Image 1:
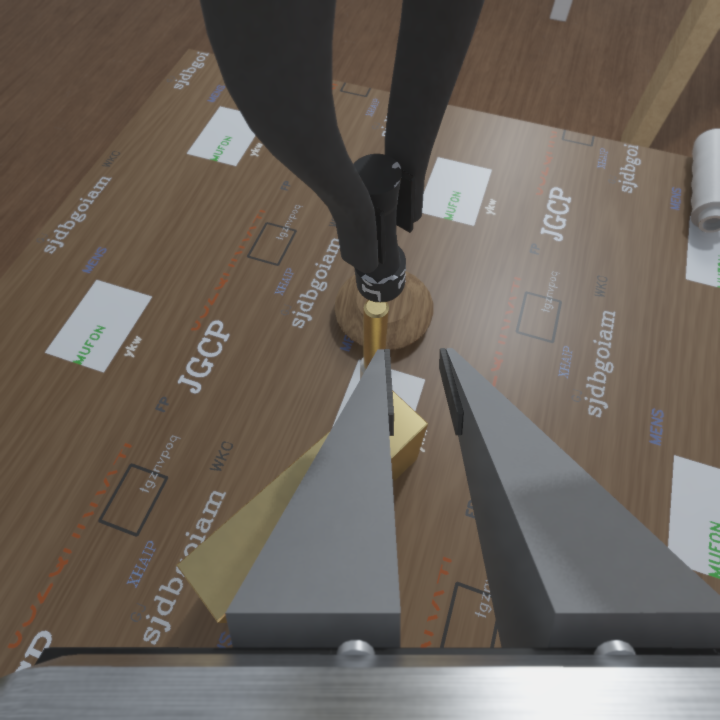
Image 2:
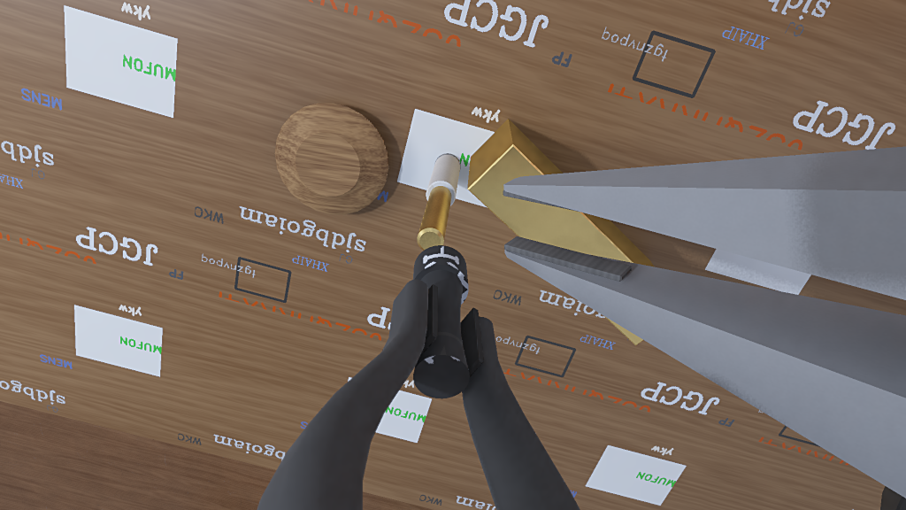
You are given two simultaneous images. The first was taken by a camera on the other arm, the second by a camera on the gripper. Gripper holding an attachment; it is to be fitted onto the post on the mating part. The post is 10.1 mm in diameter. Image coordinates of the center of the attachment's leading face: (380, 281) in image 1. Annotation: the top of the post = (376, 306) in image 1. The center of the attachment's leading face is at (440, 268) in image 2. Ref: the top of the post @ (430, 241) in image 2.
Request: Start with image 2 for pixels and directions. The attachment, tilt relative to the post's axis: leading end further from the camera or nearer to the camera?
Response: Nearer
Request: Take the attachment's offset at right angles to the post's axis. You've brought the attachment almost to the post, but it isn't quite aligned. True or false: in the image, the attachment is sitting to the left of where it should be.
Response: False
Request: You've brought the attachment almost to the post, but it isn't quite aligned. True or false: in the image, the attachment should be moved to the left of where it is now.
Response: True
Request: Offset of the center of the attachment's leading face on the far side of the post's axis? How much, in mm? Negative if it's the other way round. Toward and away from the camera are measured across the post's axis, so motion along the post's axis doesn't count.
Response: -2.3
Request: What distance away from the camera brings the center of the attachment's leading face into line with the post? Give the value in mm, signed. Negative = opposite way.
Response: 2.3
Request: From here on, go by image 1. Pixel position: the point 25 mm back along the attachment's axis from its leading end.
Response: (378, 238)
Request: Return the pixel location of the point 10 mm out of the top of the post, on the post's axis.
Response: (376, 291)
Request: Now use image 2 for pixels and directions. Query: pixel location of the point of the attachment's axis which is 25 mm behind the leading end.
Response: (440, 311)
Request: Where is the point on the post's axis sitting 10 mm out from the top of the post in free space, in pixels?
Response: (427, 253)
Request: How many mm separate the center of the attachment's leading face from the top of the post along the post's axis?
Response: 24.1 mm
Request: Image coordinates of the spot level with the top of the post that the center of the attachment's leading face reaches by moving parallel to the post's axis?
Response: (445, 238)
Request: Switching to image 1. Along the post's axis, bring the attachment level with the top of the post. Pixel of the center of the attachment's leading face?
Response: (378, 318)
